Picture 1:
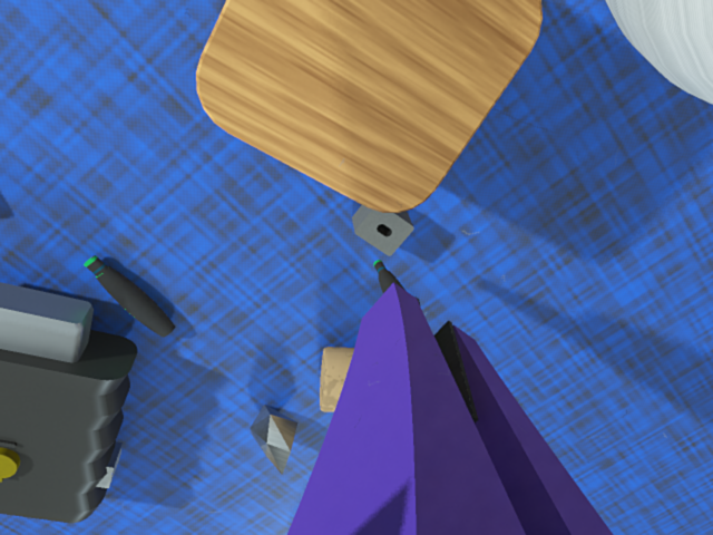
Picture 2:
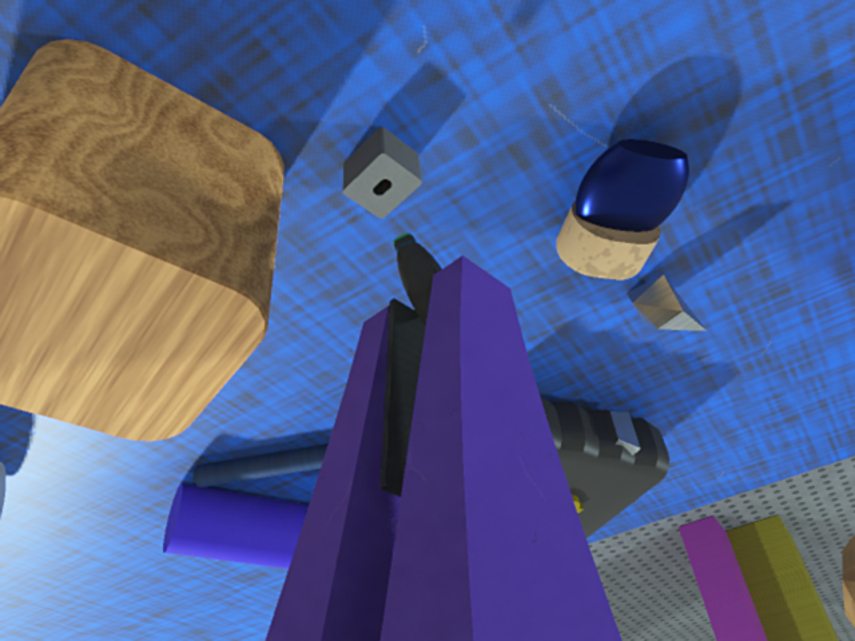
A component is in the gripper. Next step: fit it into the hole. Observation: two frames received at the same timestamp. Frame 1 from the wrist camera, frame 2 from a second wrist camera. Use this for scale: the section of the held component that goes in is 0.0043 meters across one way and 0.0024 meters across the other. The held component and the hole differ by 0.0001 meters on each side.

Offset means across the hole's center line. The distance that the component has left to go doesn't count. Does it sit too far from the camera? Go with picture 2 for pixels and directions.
Yes.
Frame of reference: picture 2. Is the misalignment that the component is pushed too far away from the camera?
Yes
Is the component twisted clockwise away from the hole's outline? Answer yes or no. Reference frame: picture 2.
Yes
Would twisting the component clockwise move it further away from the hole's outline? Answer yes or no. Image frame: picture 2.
Yes
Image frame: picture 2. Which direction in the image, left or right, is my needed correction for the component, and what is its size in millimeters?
Left, 3 mm
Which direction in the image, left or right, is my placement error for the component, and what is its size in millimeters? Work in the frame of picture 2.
Right, 3 mm
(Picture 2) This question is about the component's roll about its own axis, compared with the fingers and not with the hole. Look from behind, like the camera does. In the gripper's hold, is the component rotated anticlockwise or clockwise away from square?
It's rotated clockwise by 28 degrees.
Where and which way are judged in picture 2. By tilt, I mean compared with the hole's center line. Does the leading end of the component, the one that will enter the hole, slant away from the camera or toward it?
away
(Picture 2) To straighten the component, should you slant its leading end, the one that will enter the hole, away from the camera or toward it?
toward
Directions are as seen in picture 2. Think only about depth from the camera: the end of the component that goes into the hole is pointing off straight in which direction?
Away from the camera
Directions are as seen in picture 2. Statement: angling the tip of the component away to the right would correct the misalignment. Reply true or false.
true
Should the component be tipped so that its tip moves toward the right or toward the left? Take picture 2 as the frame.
Its tip should move toward the right.
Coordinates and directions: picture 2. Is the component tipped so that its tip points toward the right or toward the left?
Its tip points toward the left.
